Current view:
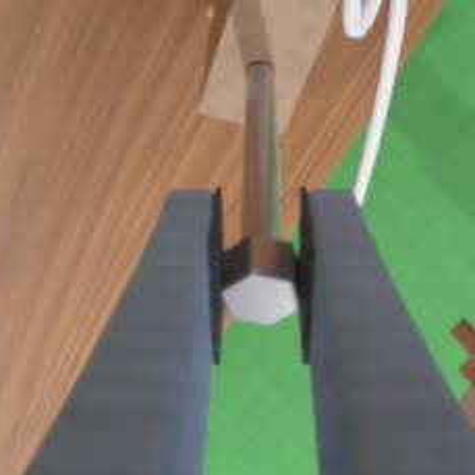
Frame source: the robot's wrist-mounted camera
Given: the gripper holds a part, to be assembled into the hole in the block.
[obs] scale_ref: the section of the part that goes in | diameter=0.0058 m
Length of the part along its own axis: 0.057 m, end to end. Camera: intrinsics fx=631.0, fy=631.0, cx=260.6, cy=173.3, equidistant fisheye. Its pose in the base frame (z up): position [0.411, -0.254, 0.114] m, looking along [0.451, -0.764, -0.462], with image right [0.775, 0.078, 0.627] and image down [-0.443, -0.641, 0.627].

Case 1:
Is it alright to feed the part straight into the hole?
Yes. It's lined up and straight, so slide it straight in.
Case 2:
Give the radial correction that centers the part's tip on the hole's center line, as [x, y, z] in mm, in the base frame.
[-0.1, -0.1, -0.1]
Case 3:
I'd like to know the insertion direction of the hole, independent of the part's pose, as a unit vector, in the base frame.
[0.63, -0.20, -0.75]
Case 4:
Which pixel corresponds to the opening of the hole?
(260, 74)
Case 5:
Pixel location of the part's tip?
(260, 74)
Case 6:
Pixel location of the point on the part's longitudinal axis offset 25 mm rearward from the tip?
(260, 149)
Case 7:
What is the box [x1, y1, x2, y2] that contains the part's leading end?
[249, 64, 271, 83]
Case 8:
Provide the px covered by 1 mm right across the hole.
5.1
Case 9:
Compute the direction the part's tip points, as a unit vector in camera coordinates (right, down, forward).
[0.00, -0.62, 0.78]
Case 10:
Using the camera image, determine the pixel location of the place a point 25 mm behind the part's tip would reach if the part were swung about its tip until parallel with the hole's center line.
(260, 149)
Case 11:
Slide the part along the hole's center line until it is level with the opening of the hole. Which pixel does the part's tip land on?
(260, 73)
